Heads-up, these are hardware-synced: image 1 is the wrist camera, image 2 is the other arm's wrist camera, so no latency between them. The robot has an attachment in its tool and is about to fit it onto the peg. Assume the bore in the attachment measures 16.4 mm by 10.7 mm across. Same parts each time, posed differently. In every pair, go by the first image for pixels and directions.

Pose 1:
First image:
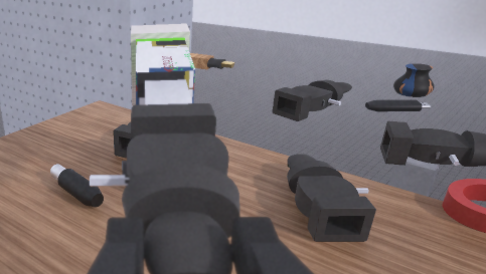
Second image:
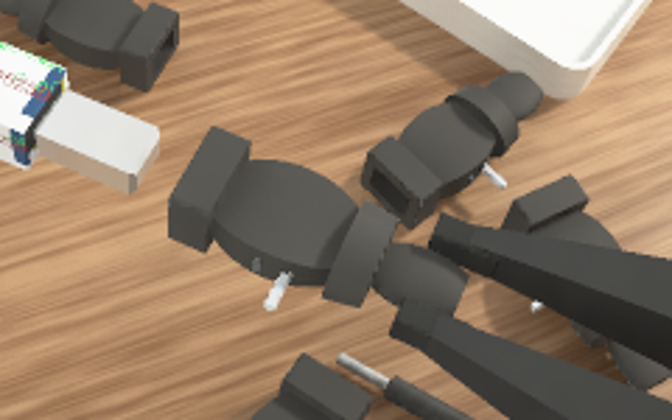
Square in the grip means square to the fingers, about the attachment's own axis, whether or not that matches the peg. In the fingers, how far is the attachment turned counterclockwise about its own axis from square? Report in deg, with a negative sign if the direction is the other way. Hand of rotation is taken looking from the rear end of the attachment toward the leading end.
0
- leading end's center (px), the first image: (170, 132)
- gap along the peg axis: 11.6 mm

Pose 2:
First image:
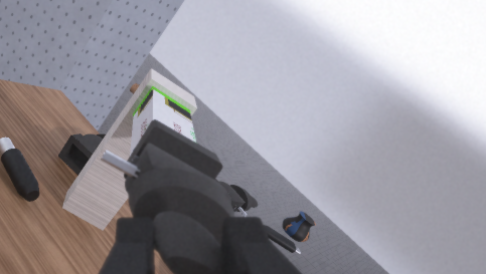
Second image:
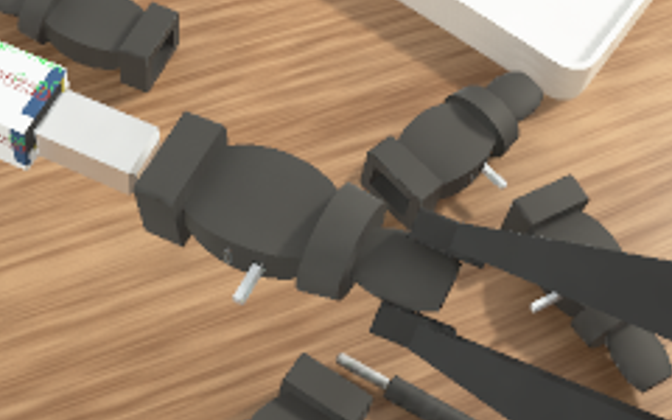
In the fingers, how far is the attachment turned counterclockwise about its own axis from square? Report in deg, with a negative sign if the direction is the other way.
-31
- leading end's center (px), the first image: (170, 161)
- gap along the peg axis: 8.7 mm

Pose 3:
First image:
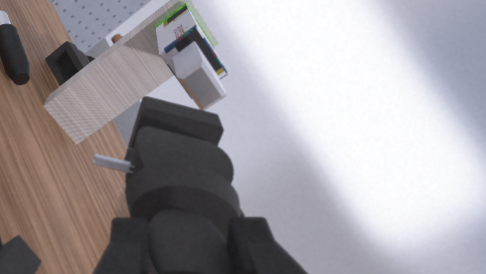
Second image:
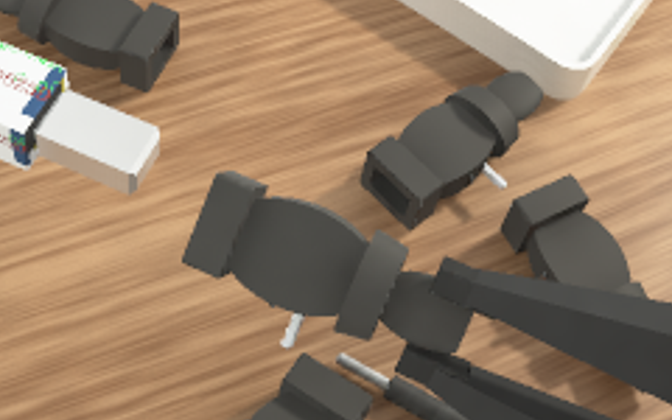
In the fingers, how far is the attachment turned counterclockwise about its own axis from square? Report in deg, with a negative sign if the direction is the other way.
-16
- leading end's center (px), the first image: (172, 132)
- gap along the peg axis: 16.4 mm
